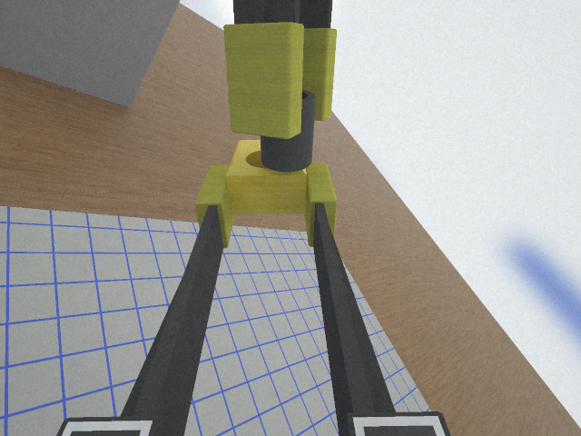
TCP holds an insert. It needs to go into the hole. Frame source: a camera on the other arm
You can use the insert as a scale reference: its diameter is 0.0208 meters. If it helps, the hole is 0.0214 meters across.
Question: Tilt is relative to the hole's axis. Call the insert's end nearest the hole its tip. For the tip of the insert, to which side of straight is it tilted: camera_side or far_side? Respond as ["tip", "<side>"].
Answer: ["tip", "far_side"]
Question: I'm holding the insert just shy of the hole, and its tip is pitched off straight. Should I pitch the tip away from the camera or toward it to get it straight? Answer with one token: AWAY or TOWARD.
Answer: TOWARD
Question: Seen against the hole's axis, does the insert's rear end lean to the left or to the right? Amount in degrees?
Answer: right, 1 degree
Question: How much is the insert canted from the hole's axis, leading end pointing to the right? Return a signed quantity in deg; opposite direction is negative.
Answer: -1
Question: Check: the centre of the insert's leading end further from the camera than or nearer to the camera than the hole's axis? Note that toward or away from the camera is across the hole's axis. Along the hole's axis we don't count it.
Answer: nearer
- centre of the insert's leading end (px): (286, 159)
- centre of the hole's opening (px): (270, 158)
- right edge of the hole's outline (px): (294, 157)
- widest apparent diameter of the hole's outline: 49 px
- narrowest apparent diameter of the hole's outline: 19 px
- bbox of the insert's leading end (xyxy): [261, 149, 311, 171]
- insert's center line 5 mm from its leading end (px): (286, 148)
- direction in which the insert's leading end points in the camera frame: [0.00, 0.81, 0.59]
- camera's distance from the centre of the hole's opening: 14.0 cm
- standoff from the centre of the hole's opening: 2.4 mm
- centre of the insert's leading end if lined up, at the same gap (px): (270, 152)
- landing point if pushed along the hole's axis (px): (286, 165)
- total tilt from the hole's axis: 4 degrees
